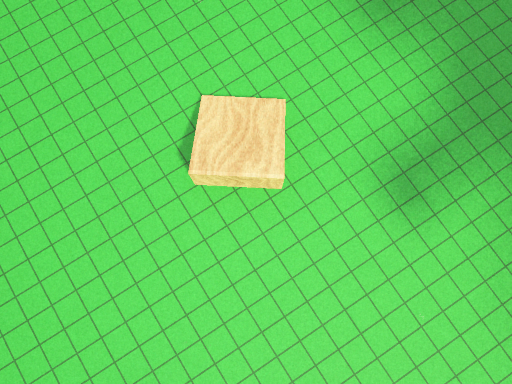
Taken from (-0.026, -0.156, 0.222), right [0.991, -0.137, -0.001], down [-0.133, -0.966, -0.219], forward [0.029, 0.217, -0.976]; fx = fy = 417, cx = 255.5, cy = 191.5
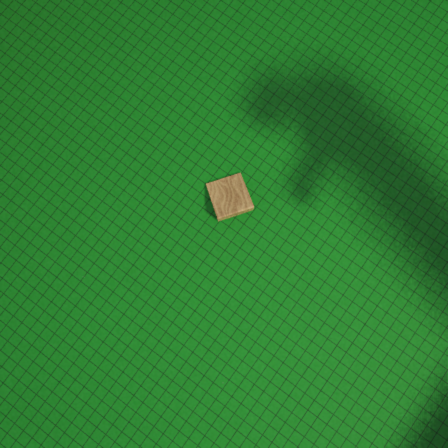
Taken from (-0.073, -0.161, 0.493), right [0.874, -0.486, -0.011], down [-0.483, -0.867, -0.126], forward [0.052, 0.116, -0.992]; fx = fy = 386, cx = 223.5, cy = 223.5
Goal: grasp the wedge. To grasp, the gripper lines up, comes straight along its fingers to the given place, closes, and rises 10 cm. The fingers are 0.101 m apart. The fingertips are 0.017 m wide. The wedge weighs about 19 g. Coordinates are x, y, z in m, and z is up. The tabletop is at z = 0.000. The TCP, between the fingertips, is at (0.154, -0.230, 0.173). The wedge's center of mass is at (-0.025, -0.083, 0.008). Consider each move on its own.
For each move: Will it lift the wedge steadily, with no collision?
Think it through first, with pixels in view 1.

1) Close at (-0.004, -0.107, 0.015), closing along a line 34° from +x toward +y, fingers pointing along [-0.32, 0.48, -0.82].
Open fingertips: (211, 249) and (357, 121)
Their height above the table: 0.015 m
Way in: clear.
The fingers overlap it by 0.005 m from their tips.
They meet a corner or a slope.
That's too steep for friction to hold.
Answer: No

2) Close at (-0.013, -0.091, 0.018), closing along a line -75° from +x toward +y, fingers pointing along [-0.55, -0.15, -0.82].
Open fingertips: (228, 69) and (306, 244)
Their height above the table: 0.018 m
Way in: clear.
The fingers overlap it by 0.006 m from their tips.
They meet a corner or a slope.
That's too steep for friction to hold.
Answer: No
